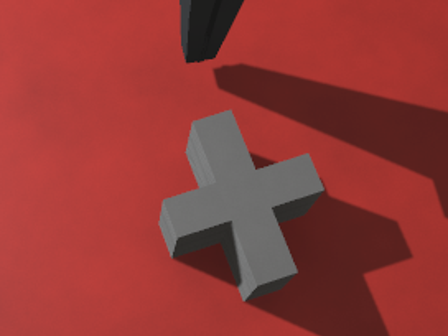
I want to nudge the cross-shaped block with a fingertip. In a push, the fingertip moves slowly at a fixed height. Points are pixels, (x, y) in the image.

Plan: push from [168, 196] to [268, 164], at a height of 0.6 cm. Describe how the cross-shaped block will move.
It slides, and turns clockwise by about 45° (seen from above).
